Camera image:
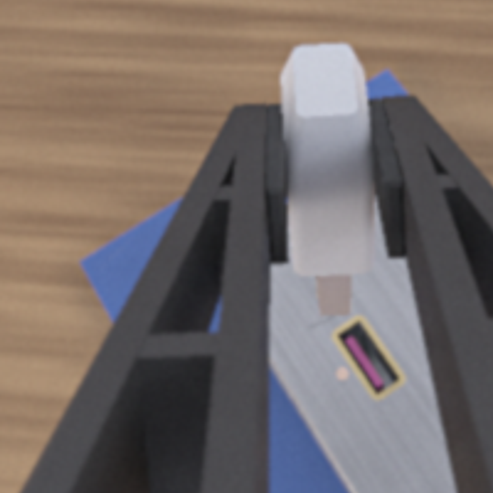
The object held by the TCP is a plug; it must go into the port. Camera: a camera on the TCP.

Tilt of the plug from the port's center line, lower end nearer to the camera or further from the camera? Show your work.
If it were straight, the plug would be seen about 22° from end-on
It's seen about 36° from end-on
Its rear end leans 36 - 22 = 14° further from the camera, so its lower end points nearer to the camera
Final answer: Nearer

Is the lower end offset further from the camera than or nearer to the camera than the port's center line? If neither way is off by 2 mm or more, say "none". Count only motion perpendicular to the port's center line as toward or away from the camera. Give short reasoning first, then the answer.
Lower end at (332, 279), port at (368, 356)
Gap along the axis ≈ 46.3 mm
Pushed straight in, it lands at (363, 382)
Its miss has a component of 23.0 px nearer to the camera
Scale that way ≈ 5.91 px/mm
Offset = 23.0 / 5.91 = 3.9 mm
Final answer: Nearer

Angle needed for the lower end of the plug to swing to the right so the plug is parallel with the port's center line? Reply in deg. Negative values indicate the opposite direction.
9

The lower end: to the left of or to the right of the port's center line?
Left

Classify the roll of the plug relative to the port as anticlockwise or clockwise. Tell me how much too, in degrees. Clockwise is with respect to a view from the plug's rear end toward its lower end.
29 degrees clockwise

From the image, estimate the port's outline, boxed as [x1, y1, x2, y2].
[336, 319, 400, 395]

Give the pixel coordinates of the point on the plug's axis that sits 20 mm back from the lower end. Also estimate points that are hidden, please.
(328, 182)

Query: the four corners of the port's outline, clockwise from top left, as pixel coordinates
(336, 335), (359, 319), (400, 379), (376, 395)

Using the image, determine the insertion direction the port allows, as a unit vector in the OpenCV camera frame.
[0.18, 0.56, 0.81]

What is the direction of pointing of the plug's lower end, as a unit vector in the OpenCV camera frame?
[0.08, 0.76, 0.64]
